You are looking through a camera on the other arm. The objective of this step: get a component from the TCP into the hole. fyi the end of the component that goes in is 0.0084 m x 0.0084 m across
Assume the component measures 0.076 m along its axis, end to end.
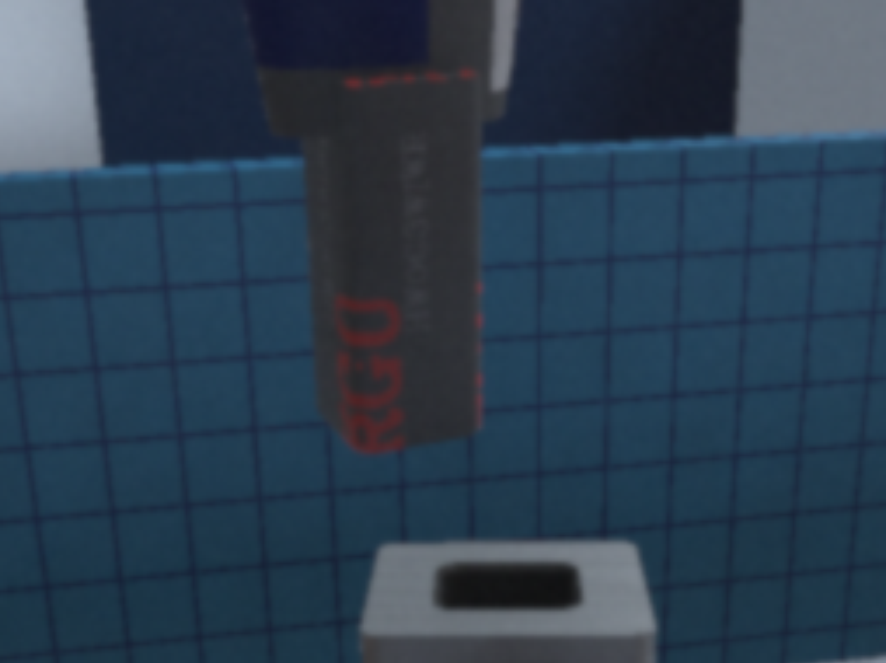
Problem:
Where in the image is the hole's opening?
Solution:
(507, 585)
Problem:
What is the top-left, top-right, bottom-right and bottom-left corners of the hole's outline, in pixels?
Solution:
(442, 564), (571, 563), (577, 608), (437, 609)
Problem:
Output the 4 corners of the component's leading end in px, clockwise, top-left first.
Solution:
(315, 411), (431, 392), (482, 434), (360, 456)
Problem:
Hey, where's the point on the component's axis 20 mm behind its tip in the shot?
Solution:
(388, 88)
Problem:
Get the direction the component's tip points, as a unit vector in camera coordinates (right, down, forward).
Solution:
[0.00, 0.87, 0.49]
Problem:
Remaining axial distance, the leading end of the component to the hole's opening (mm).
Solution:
10.9 mm
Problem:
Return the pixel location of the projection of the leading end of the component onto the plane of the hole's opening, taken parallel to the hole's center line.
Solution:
(402, 588)
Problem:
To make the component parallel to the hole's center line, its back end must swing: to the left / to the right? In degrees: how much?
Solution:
left, 1°
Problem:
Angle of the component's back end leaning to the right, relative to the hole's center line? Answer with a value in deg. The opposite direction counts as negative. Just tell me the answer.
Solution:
1
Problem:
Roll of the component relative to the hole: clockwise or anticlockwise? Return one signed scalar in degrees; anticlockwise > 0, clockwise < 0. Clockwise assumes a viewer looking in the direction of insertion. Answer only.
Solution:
26
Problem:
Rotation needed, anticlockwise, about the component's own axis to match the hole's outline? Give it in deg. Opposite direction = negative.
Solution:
-26
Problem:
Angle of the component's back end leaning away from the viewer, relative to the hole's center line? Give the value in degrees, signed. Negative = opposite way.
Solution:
-8
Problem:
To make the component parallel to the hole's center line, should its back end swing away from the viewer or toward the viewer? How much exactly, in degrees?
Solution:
away, 8°
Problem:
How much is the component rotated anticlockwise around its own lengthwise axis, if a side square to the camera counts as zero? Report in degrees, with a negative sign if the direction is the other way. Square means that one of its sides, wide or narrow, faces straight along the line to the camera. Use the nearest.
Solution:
22
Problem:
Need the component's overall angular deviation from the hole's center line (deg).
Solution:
8°
